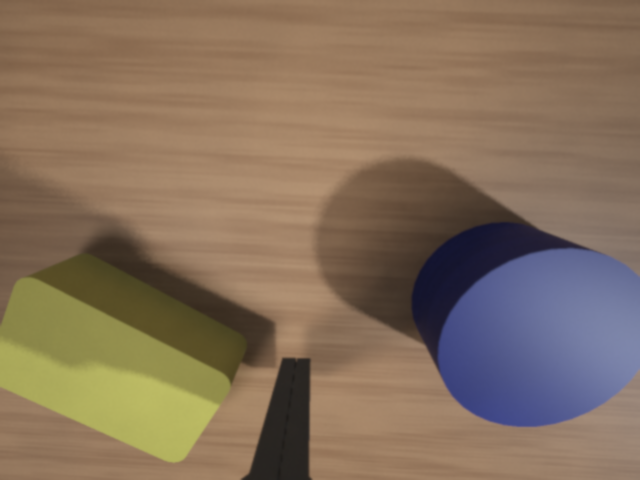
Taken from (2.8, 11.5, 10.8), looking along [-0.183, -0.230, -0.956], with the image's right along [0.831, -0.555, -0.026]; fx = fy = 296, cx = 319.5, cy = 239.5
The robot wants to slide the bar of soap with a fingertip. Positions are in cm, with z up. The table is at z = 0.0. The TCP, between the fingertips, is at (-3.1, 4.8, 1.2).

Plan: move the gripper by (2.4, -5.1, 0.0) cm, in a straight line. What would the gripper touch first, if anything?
Nothing
